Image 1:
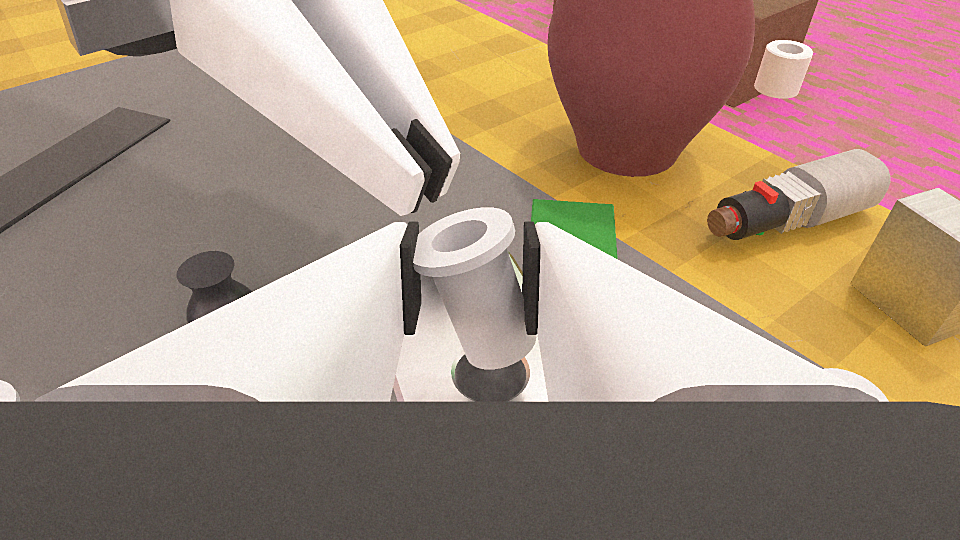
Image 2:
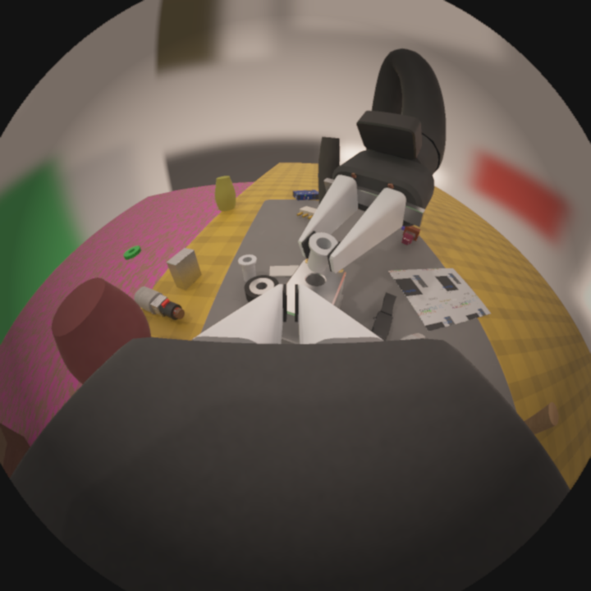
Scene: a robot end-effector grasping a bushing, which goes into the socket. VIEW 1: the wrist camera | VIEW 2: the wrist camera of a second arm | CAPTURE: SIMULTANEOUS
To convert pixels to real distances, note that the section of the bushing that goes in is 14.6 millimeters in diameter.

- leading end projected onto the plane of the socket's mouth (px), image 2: (315, 276)
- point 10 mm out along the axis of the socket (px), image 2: (316, 269)
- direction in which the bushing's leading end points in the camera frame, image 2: [-0.09, 0.41, 0.91]
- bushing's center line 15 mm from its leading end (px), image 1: (477, 283)
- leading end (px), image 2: (316, 264)

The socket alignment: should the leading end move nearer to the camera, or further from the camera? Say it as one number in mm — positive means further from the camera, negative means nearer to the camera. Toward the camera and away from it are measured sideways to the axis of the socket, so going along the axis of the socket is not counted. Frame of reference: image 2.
-3.1

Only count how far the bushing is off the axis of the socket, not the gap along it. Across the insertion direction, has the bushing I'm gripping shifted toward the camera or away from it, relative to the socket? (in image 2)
It has shifted away from the camera.
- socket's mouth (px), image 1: (490, 371)
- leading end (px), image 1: (500, 344)

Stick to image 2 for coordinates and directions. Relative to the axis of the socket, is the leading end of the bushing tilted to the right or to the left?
left

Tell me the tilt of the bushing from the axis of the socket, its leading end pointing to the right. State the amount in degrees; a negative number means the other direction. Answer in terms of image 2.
-8
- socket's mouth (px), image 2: (315, 279)
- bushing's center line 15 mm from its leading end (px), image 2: (320, 252)

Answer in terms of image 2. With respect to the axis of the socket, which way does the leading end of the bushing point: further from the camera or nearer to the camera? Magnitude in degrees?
20 deg further
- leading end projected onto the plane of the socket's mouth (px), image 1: (499, 380)
